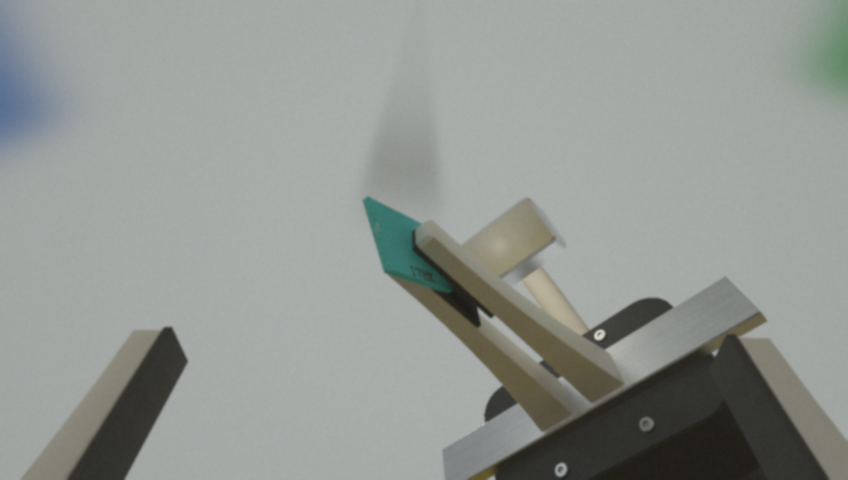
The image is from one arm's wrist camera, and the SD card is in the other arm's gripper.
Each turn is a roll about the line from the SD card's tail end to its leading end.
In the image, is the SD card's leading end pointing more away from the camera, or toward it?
Toward

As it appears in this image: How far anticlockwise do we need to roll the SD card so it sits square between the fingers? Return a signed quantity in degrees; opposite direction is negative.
7
